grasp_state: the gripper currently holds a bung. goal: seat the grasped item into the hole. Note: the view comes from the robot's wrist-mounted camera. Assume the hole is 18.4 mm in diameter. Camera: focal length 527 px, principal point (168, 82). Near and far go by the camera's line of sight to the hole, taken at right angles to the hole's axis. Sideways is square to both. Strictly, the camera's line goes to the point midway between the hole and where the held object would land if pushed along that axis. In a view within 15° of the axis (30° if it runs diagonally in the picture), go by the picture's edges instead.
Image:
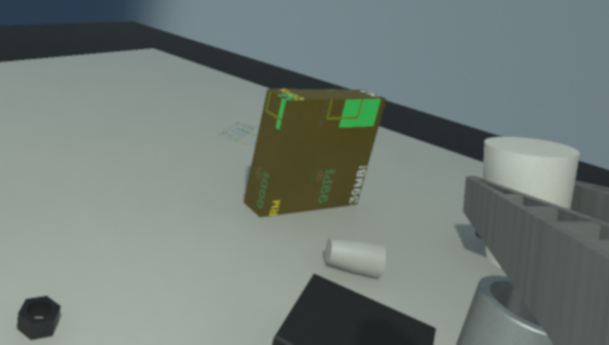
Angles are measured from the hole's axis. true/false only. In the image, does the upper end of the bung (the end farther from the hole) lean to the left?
true
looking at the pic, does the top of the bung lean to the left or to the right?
left
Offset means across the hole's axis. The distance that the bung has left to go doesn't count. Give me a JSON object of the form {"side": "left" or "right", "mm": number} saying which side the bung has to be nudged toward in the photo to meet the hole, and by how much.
{"side": "right", "mm": 5}
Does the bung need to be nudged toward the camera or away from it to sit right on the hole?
Away from it
